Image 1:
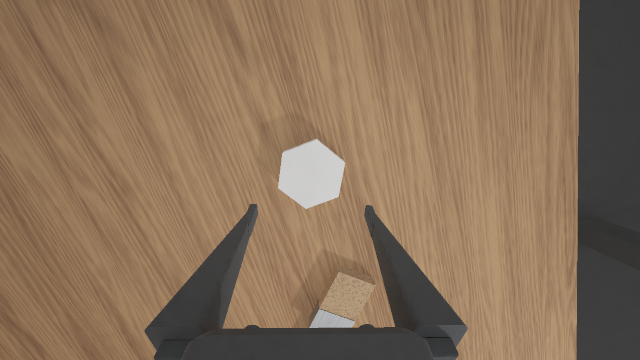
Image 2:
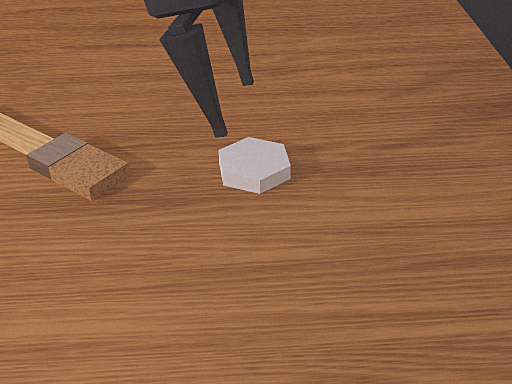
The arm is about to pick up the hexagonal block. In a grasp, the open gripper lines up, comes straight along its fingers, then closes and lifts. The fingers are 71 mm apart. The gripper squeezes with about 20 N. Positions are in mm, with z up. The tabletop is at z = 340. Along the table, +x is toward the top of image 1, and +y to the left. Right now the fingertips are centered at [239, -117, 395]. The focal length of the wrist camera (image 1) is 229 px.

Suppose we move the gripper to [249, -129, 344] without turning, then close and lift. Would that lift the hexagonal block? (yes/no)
no

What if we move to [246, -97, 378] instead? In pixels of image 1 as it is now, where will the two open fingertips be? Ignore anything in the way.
[234, 191] and [333, 193]

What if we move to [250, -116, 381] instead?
[259, 187] and [360, 189]

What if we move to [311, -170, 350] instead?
[334, 99] and [424, 101]

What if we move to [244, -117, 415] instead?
[248, 215] and [372, 216]
